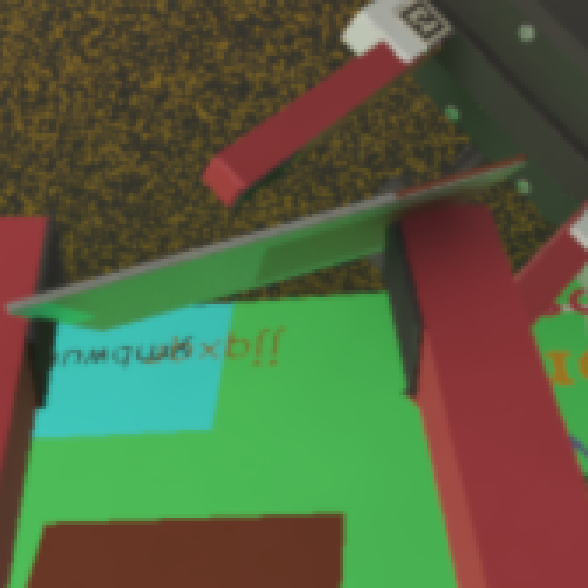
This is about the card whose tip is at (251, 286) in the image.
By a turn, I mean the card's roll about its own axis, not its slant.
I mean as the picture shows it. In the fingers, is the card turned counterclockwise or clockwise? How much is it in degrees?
Counterclockwise, 15°

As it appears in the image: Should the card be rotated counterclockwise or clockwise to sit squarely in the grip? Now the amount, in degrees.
Clockwise, 15°
